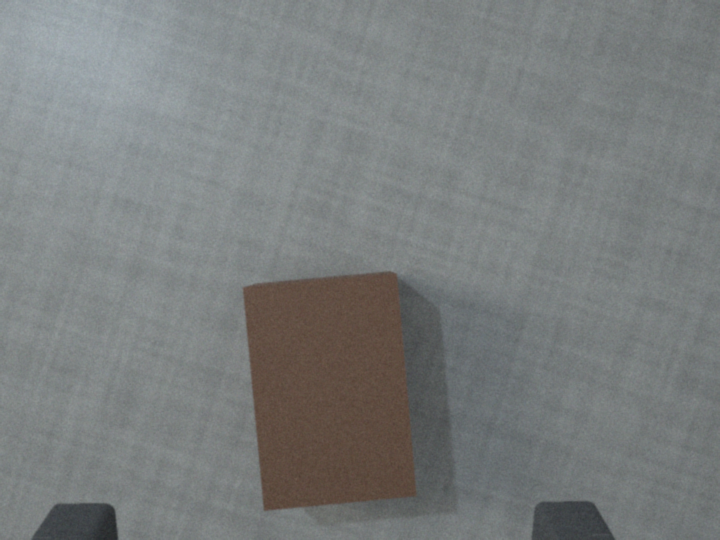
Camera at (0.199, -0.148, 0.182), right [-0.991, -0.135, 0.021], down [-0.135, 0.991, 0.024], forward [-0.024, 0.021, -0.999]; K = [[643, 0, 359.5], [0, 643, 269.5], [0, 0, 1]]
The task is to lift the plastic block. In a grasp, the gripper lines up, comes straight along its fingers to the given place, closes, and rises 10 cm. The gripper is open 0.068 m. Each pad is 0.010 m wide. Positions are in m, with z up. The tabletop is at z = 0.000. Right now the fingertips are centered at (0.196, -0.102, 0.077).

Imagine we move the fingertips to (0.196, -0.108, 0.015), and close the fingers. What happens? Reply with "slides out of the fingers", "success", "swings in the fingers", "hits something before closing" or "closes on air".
success

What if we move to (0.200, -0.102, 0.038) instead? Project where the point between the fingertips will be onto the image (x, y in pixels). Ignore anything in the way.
(316, 457)

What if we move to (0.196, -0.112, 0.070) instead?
(335, 460)

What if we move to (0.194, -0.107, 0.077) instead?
(345, 508)

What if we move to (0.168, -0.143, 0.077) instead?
(528, 310)

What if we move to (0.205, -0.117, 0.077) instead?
(289, 441)
